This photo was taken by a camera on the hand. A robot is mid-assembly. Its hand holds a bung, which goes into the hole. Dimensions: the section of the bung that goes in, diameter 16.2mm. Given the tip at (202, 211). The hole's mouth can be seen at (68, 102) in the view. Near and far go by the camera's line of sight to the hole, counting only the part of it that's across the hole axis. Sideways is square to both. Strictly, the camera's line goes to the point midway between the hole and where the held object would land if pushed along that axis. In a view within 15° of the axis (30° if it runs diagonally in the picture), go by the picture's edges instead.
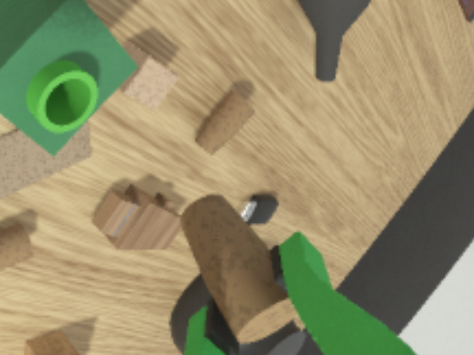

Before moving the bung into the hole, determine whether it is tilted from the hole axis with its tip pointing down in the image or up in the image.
up

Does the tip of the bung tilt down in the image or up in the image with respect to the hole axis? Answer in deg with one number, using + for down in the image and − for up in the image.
-14

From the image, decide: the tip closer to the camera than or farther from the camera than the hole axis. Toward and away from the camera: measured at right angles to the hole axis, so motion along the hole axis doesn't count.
closer

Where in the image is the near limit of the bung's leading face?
(192, 202)

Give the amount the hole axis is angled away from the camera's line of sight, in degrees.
41°

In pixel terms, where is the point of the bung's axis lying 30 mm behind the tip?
(266, 313)

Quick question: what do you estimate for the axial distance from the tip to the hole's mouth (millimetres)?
66.5 mm

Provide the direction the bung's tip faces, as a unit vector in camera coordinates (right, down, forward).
[-0.49, -0.72, 0.49]

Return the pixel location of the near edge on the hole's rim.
(53, 88)

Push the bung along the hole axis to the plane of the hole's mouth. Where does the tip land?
(67, 88)

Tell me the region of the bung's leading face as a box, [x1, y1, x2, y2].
[179, 193, 225, 228]

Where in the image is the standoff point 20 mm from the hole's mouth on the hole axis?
(101, 133)
